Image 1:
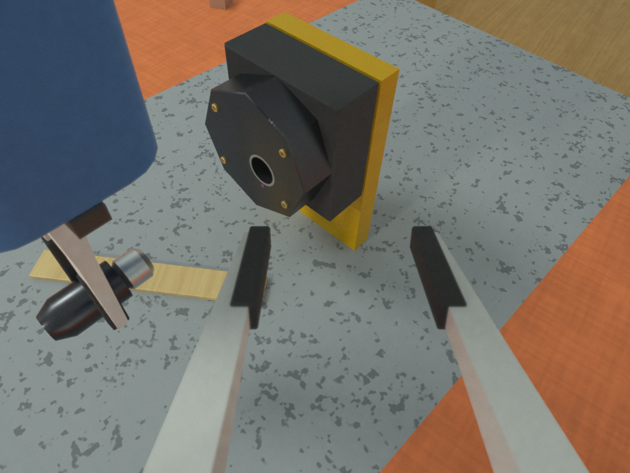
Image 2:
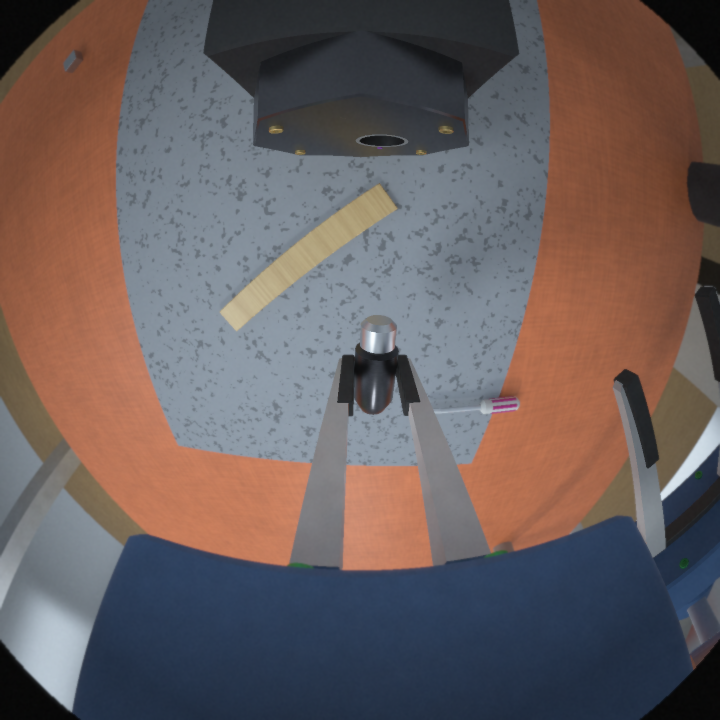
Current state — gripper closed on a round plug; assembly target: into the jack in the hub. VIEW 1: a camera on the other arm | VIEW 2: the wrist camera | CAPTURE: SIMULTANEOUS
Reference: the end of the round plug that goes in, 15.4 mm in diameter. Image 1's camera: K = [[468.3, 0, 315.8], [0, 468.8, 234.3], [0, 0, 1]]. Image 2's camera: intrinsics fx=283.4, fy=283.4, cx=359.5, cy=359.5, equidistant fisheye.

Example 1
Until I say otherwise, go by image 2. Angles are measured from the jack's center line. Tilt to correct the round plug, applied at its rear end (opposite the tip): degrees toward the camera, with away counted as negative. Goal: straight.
2°
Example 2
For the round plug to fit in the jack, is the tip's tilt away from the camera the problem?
No
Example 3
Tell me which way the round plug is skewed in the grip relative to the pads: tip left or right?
Right
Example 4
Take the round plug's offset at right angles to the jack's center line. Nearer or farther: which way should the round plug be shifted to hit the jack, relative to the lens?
Nearer
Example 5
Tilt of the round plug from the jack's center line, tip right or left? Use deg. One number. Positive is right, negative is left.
2
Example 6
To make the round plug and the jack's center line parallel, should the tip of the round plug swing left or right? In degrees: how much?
2 degrees left
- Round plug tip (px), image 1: x=146, y=259
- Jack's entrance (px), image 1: x=261, y=170
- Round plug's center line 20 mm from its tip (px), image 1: x=106, y=286
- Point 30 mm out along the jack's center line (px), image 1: x=215, y=202
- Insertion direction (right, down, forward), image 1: [0.67, -0.57, 0.47]
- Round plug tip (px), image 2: x=379, y=319
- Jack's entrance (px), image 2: x=381, y=141
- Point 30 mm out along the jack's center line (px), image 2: x=381, y=220
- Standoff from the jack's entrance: 70.8 mm
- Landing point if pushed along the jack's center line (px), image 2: x=382, y=144
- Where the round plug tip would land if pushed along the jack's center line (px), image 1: x=262, y=178
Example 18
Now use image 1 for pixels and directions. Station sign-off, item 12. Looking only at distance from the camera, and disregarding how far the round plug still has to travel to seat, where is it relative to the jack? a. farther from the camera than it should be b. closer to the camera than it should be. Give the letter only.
a
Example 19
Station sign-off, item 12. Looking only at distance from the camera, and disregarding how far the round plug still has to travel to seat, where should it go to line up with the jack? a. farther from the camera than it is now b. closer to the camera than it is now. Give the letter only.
b
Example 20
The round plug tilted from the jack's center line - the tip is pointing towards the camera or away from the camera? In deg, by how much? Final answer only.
3 degrees towards
